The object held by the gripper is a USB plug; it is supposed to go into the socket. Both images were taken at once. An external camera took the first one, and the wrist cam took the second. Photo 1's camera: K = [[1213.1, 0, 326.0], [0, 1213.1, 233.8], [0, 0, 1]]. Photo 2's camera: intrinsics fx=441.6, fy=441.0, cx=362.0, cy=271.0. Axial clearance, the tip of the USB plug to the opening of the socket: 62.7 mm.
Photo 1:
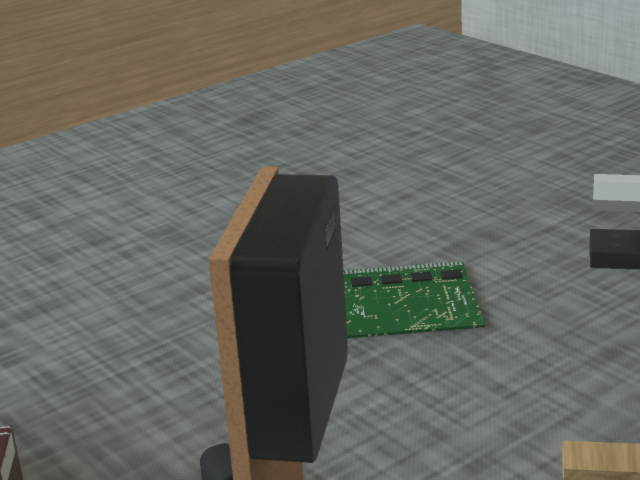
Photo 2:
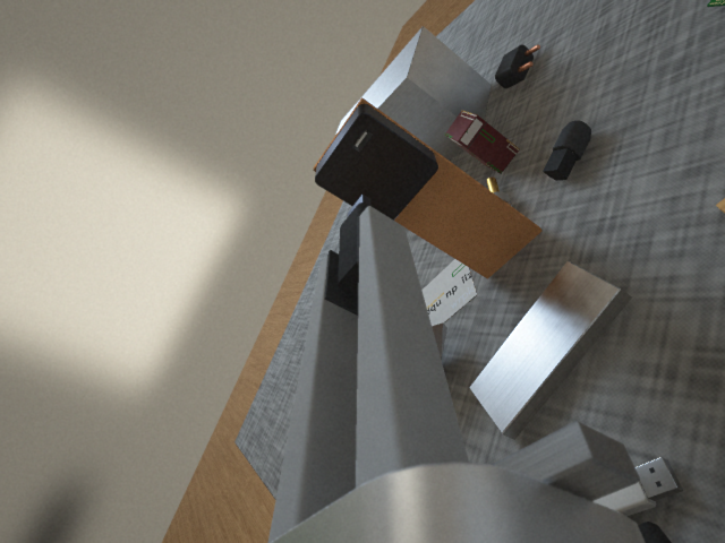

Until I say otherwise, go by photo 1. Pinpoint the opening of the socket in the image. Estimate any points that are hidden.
(330, 228)
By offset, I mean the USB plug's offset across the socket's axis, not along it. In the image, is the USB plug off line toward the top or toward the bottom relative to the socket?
Toward the bottom
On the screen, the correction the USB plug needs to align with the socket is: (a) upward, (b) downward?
(a) upward
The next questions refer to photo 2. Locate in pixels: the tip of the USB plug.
(359, 206)
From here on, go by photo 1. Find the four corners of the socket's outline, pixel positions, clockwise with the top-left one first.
(334, 208), (335, 226), (326, 248), (325, 230)
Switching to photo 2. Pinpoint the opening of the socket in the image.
(362, 140)
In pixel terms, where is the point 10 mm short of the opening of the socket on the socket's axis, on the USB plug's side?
(362, 148)
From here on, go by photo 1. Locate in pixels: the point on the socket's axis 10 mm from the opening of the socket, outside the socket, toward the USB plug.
(370, 229)
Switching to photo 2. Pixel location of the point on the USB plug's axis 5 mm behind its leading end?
(359, 211)
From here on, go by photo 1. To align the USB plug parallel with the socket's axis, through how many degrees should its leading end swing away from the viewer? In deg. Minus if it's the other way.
0
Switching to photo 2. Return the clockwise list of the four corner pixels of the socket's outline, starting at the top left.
(365, 129), (372, 134), (359, 152), (352, 147)
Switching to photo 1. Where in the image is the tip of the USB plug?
(590, 248)
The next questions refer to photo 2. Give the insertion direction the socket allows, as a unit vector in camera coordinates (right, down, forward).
[-0.01, -0.62, 0.78]
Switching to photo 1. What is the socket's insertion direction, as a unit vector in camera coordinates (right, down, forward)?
[-0.98, -0.03, 0.19]
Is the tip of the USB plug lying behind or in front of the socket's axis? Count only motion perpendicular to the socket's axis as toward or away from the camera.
in front
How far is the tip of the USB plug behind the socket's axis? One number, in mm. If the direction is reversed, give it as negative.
-4
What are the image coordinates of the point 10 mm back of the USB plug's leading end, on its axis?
(633, 249)
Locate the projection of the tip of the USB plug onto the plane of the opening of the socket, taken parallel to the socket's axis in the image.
(326, 240)
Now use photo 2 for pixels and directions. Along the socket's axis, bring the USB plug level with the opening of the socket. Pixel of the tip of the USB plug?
(358, 149)
